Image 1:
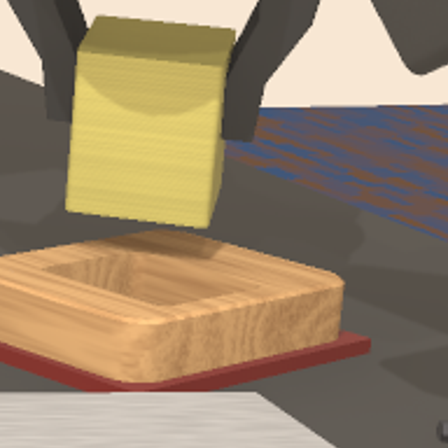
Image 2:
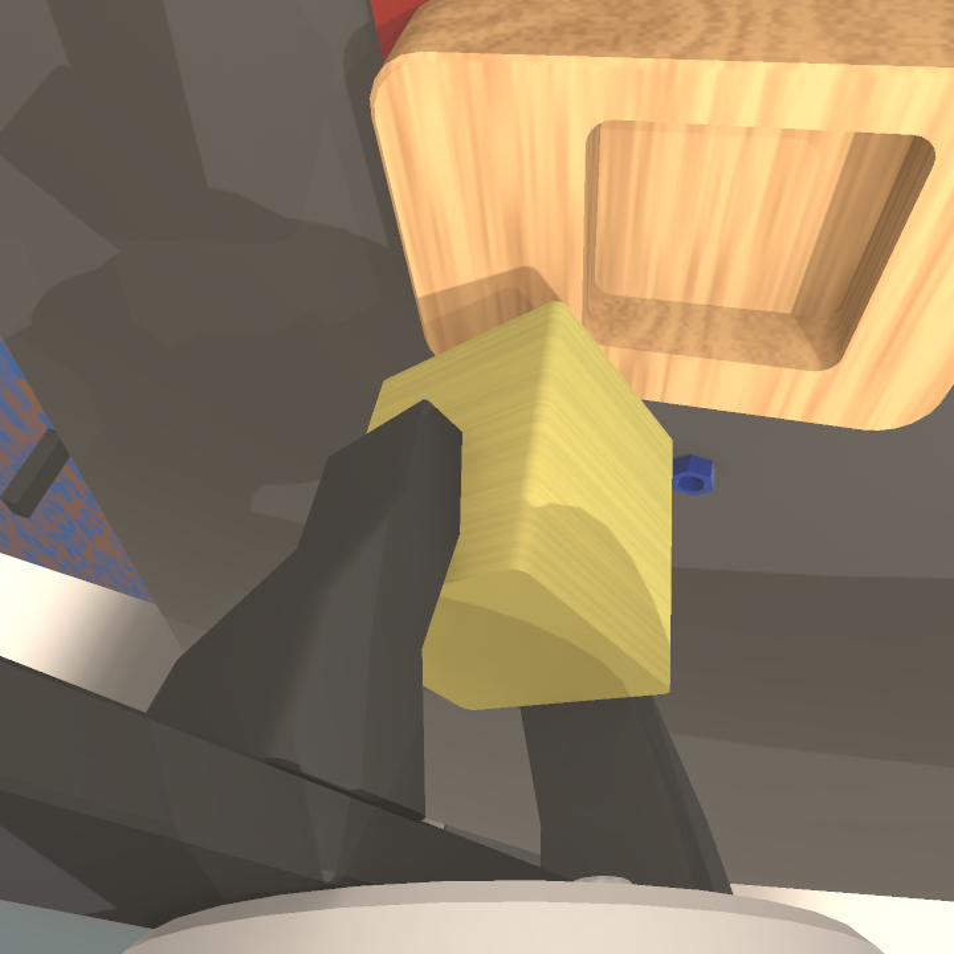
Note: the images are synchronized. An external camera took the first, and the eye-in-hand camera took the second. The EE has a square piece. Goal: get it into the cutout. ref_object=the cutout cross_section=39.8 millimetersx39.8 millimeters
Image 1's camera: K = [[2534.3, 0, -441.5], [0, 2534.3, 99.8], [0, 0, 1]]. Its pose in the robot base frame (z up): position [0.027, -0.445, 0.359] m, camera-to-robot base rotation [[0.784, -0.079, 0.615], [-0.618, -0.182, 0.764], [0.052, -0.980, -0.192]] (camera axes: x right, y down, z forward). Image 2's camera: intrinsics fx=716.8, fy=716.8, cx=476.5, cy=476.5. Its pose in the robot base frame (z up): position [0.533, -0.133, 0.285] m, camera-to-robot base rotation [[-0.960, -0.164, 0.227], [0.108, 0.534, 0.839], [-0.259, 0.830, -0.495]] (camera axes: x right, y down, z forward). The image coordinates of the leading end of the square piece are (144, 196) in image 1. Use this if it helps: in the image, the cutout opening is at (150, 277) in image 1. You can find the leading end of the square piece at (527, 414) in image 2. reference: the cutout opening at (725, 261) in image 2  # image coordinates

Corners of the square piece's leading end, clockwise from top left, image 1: (84, 166), (221, 183), (207, 228), (64, 210)
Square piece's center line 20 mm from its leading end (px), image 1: (150, 124)
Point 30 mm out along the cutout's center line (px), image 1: (162, 160)
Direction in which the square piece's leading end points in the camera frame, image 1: [-0.01, 0.95, 0.31]
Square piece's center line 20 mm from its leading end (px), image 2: (511, 512)
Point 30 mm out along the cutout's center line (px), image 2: (703, 434)
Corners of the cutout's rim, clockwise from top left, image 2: (586, 118), (947, 136), (834, 374), (581, 343)
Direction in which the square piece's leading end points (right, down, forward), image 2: [0.16, -0.80, 0.57]
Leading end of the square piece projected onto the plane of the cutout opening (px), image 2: (543, 358)
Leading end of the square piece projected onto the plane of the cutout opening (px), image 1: (139, 242)

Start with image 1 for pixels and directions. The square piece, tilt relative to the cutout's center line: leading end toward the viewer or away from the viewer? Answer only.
Away

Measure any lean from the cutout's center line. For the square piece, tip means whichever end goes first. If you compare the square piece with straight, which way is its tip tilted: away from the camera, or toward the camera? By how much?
Away from the camera, 7 degrees

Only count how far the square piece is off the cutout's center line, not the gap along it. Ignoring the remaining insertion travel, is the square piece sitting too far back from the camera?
Yes.

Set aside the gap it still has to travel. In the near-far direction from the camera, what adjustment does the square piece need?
Move it nearer the camera.

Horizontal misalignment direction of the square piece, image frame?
left

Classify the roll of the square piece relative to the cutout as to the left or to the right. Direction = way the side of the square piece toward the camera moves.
Right

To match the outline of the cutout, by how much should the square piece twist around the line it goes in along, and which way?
Clockwise, 33°.

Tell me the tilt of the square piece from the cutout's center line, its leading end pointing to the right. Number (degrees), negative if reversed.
0

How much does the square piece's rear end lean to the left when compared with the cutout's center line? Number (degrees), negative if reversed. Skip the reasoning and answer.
0

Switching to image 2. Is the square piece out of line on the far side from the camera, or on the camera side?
On the far side from the camera, 27.4 mm.

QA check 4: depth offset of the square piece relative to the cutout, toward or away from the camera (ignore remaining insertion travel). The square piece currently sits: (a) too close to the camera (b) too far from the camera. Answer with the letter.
b

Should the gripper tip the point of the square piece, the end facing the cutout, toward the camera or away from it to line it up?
Toward the camera

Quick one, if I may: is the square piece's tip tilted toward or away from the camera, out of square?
Away
